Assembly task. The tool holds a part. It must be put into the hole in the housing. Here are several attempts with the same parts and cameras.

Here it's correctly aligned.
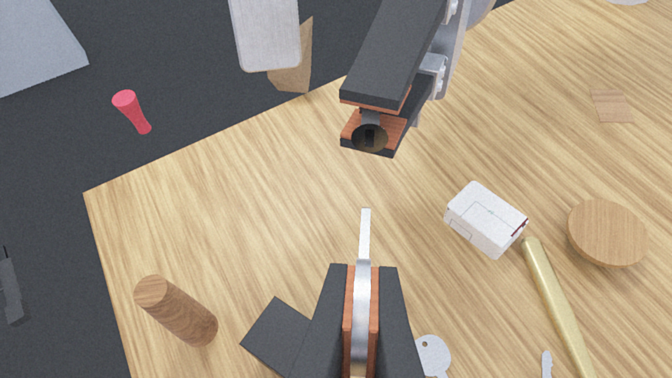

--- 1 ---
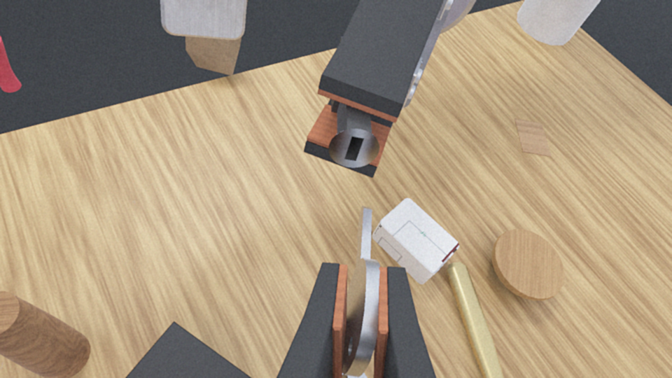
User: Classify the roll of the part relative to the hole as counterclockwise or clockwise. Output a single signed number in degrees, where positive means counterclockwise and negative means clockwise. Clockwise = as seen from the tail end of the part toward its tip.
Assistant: 1.6
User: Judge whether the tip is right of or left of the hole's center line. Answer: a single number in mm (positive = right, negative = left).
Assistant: 2.1
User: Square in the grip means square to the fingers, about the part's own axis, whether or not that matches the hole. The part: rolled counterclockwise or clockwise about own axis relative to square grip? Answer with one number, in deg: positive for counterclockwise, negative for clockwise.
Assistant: -12.6
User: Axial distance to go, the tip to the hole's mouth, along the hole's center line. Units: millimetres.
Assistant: 0.3 mm

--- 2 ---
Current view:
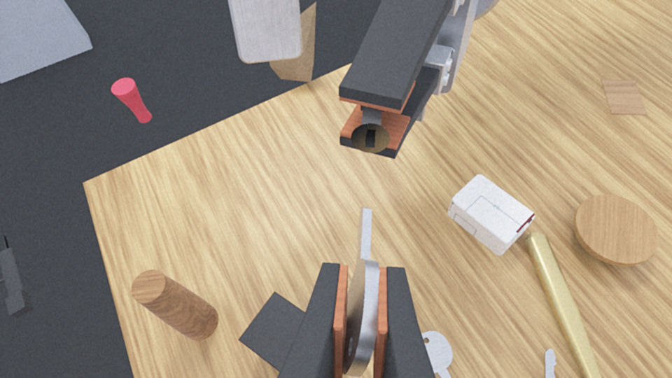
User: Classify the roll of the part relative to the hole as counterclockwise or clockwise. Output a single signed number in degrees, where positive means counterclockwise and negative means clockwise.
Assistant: -11.7
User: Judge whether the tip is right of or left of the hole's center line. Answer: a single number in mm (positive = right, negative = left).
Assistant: -0.1
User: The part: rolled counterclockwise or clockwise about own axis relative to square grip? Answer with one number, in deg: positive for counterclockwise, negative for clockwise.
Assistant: -11.7
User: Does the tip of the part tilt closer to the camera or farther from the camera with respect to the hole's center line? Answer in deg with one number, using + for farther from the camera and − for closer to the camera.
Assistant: 2.0
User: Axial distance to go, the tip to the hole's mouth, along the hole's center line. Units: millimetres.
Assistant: 27.5 mm

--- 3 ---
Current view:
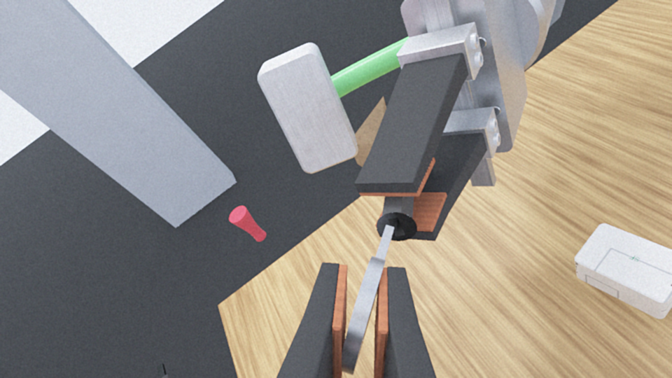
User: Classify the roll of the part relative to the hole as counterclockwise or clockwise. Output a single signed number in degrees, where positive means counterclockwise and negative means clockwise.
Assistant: -29.1
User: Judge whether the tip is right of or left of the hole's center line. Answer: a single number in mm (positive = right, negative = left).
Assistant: -2.1
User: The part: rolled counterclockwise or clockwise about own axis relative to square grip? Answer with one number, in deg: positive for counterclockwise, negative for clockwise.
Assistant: -7.5
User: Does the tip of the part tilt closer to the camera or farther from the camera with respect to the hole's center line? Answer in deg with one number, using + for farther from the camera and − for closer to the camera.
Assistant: 7.5
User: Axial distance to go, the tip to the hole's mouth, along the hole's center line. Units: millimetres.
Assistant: 6.1 mm
